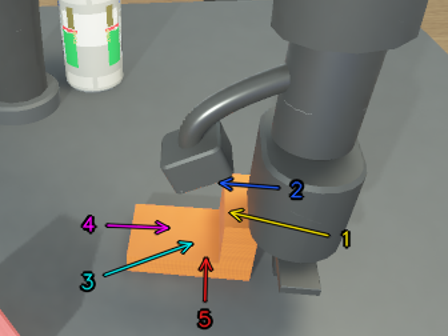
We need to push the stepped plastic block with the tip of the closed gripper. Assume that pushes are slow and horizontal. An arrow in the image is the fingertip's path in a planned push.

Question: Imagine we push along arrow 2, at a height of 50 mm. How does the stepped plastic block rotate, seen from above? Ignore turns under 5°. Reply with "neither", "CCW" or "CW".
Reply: CCW
